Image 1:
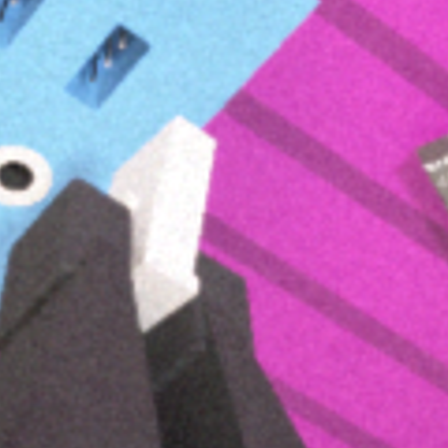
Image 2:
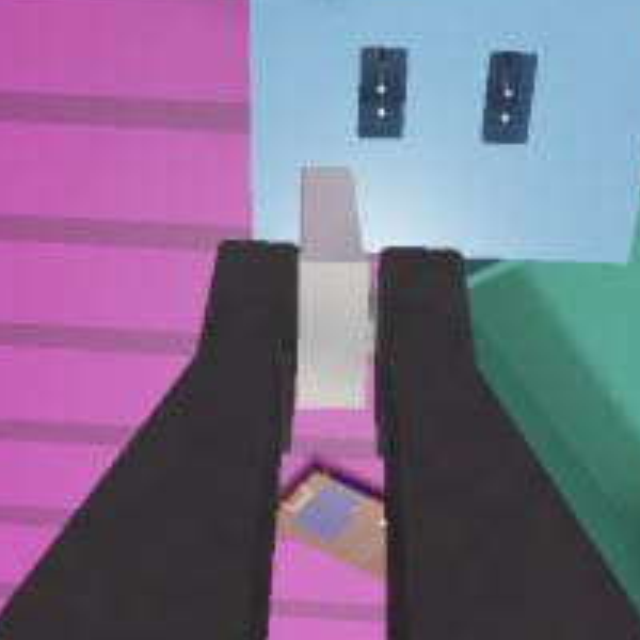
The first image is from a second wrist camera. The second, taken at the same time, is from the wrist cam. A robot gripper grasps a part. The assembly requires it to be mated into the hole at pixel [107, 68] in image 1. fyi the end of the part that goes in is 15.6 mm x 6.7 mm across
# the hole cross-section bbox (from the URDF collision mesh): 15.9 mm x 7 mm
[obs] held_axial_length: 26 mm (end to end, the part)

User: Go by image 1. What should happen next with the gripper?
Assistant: Tilt the part's back end 10° right and 8° toward the camera, pivoting on its tip. Shift the part 9.1 mm left. Then guide it straight in.

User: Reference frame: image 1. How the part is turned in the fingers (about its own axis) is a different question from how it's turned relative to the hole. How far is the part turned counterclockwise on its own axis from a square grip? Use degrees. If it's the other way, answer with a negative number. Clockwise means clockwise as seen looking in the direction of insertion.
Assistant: 0
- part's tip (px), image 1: (163, 157)
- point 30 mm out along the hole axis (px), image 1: (97, 180)
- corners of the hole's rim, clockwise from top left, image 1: (118, 22), (153, 45), (96, 111), (62, 90)
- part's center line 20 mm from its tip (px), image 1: (137, 268)
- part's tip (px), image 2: (325, 221)
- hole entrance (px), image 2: (382, 94)
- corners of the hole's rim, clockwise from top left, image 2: (360, 46), (409, 48), (403, 140), (357, 138)
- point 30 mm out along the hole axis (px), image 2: (386, 222)
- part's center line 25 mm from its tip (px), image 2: (332, 329)
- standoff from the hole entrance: 24.0 mm
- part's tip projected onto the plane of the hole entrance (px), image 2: (330, 121)
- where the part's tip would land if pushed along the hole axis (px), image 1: (162, 71)
